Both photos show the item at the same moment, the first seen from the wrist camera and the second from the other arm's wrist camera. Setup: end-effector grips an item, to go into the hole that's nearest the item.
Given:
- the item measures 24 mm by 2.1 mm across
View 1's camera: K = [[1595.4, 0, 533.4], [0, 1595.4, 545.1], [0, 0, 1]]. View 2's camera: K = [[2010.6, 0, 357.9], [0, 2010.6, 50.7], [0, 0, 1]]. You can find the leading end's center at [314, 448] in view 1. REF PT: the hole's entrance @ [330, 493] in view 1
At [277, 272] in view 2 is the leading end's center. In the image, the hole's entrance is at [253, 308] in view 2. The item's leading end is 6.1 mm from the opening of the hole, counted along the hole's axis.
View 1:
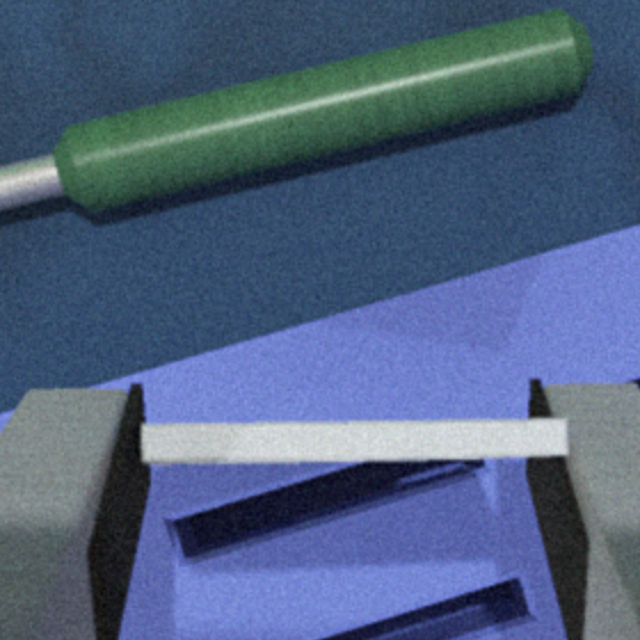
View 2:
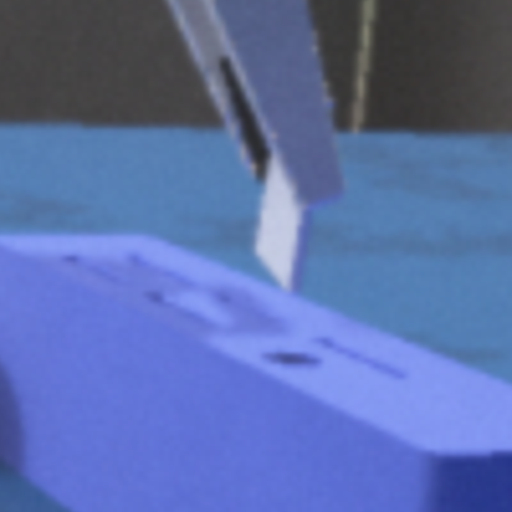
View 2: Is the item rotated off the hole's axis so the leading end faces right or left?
Left
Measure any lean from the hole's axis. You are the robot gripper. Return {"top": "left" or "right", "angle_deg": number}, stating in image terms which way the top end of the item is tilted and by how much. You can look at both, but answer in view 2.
{"top": "right", "angle_deg": 3.2}
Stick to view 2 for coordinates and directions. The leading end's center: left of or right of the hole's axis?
Right
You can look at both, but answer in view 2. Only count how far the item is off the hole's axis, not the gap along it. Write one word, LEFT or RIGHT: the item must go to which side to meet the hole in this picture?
LEFT
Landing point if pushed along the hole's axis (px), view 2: [273, 308]
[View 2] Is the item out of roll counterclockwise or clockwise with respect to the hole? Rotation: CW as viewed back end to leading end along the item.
Clockwise
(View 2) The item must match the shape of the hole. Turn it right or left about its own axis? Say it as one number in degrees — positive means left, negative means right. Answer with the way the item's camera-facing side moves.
-16.0
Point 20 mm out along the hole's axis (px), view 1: [328, 507]
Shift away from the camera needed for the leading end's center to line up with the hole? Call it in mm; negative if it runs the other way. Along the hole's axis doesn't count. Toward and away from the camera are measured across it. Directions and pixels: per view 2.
-2.0
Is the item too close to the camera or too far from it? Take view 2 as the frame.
Too far
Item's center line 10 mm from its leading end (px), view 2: [286, 214]
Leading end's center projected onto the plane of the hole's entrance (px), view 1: [316, 446]
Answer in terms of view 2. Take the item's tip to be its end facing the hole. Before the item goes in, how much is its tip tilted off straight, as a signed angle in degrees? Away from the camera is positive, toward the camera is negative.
+5.0°
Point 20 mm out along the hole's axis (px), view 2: [265, 189]
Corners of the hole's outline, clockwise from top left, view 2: [209, 293], [226, 293], [299, 325], [282, 325]
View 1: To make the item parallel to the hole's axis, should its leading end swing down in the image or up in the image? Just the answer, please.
Up
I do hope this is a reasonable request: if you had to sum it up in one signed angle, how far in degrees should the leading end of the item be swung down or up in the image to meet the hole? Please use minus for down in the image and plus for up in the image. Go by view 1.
+1.9°
